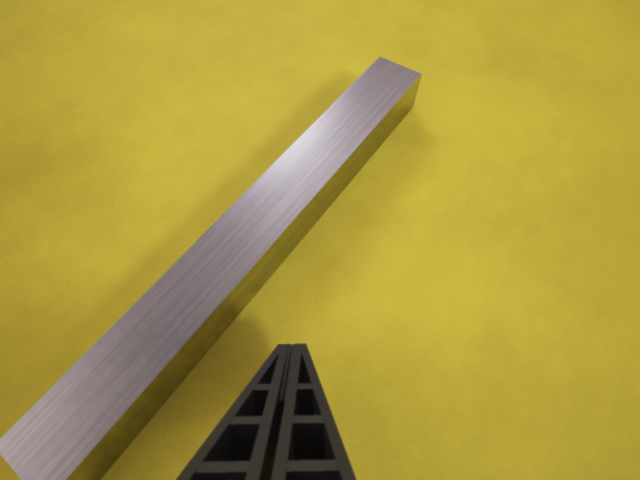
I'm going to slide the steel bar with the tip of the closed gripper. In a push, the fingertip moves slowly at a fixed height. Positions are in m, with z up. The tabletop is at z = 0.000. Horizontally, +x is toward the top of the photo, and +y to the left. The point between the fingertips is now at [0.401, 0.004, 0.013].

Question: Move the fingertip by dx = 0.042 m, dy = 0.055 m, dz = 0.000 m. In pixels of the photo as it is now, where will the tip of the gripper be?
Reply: [131, 240]

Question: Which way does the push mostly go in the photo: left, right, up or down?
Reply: left

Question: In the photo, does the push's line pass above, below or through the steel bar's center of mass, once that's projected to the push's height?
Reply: Below it

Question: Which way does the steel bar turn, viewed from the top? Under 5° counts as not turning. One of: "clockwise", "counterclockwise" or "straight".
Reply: clockwise
